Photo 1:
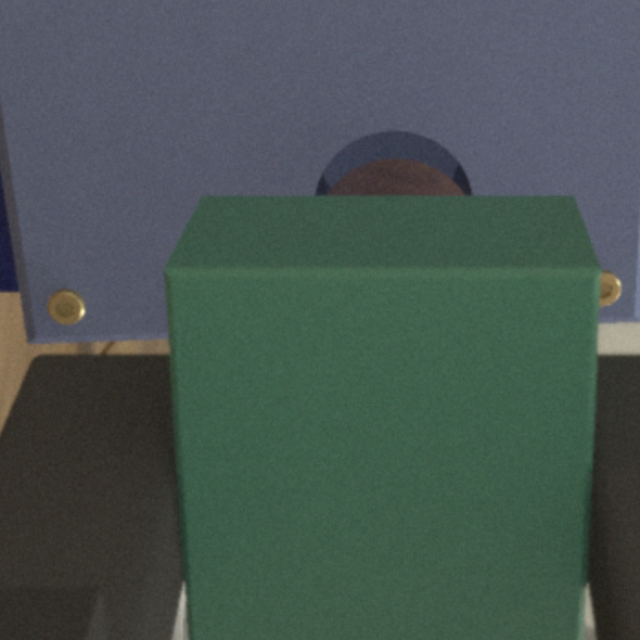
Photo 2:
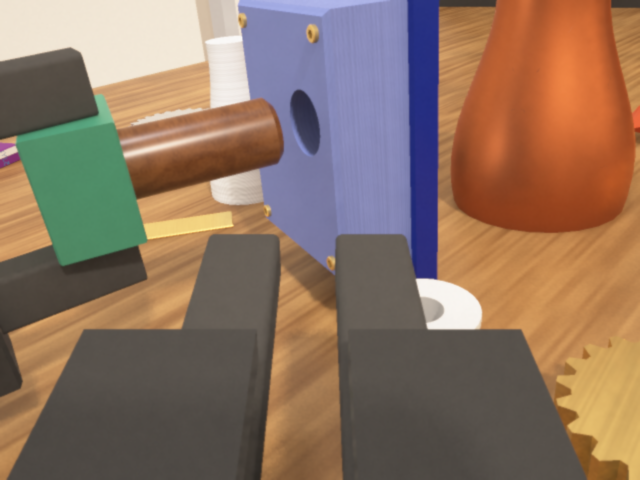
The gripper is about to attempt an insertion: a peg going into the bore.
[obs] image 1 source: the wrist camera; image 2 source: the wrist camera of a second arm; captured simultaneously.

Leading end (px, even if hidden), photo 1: (396, 235)
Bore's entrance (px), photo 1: (393, 207)
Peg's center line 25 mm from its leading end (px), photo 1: (392, 313)
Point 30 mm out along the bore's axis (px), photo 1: (403, 322)
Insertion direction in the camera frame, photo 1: [-0.04, -0.45, 0.89]
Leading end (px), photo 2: (274, 129)
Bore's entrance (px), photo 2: (304, 123)
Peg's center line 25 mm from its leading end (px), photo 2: (179, 152)
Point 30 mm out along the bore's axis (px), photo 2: (195, 147)
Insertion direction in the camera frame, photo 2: [0.88, -0.27, 0.39]
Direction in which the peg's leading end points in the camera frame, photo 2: [0.92, -0.27, 0.28]
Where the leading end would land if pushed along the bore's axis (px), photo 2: (304, 123)
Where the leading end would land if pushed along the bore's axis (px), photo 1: (393, 206)
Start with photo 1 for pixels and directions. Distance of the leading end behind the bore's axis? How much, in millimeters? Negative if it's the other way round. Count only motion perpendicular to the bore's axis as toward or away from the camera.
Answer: 0
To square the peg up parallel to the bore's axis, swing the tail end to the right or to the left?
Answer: Right
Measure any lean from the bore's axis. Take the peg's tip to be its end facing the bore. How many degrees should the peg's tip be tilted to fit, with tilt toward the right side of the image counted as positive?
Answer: -2°
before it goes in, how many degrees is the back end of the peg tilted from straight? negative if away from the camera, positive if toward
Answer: +6°
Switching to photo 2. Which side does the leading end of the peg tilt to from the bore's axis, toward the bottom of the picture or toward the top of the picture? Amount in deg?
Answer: Up, 1 degree
